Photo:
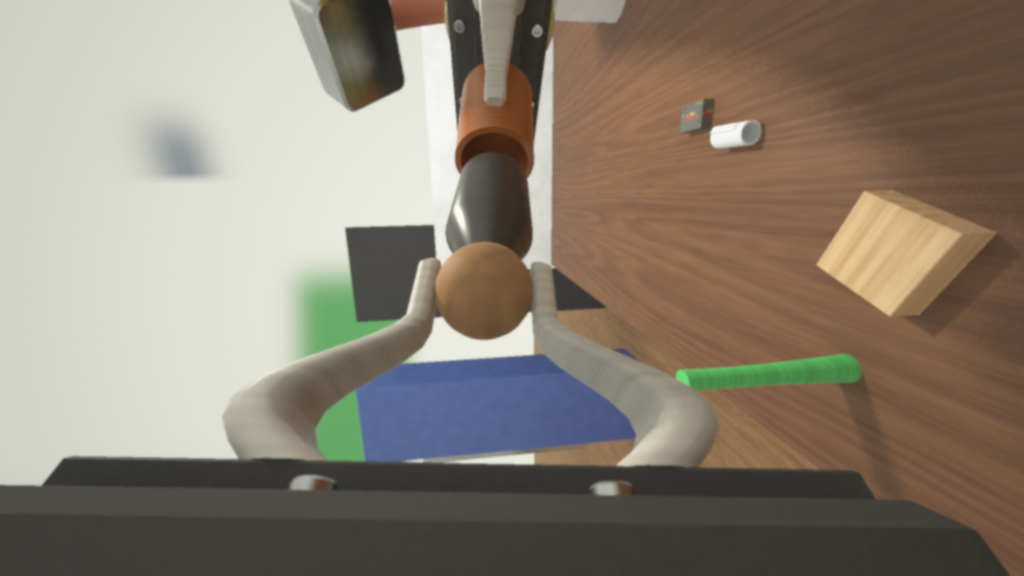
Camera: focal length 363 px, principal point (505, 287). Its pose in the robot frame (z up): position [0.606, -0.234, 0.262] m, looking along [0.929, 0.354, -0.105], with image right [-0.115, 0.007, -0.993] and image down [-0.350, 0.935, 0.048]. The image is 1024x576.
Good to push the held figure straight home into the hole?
No. Tilt the held figure's tail end 20.6 deg to the far side, pivoting on its leading end. Then push it straight in.
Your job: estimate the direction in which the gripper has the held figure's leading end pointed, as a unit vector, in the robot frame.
[0.95, -0.30, -0.12]
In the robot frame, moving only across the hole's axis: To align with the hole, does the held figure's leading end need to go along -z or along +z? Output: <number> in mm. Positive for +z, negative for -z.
0.1
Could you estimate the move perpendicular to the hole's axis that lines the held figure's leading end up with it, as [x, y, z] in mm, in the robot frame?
[0.2, 0.2, 0.1]
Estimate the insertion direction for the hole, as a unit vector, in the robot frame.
[0.78, -0.62, -0.11]
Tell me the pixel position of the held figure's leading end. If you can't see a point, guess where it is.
(493, 186)
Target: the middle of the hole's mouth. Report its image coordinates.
(494, 162)
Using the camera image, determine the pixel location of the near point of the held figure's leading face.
(495, 153)
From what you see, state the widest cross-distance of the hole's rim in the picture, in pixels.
68 px
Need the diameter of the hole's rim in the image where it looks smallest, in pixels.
55 px
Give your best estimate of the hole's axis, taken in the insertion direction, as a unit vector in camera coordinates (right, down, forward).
[0.02, -0.86, 0.52]
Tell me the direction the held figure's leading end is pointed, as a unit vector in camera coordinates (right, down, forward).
[0.01, -0.62, 0.79]
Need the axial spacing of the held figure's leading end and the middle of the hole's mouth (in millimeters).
13.4 mm
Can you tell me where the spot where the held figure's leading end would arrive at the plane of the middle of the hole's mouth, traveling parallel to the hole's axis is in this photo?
(494, 161)
